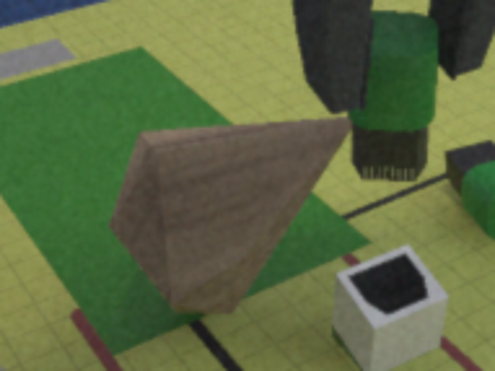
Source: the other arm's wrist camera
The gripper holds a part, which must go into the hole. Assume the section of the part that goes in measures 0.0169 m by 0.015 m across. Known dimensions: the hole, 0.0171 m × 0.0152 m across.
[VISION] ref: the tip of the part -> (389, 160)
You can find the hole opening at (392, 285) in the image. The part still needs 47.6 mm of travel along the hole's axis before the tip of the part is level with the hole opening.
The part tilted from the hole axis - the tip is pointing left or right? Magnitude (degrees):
3° right
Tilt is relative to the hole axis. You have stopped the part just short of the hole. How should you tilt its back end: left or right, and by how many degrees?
Right, 3°
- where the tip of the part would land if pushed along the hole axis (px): (375, 293)
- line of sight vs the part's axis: 51°
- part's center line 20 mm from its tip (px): (391, 86)
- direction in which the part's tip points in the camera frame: [-0.08, 0.76, 0.65]
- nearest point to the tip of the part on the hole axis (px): (408, 152)
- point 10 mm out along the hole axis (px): (395, 260)
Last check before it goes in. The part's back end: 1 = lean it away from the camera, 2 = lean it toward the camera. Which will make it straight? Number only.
2
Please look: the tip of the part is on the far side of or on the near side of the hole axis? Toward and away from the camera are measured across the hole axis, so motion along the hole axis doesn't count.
near side
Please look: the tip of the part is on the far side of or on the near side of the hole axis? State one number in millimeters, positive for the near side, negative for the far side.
3.3
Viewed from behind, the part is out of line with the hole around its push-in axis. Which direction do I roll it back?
Counterclockwise
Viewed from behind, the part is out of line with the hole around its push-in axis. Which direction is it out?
Clockwise
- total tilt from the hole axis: 6°
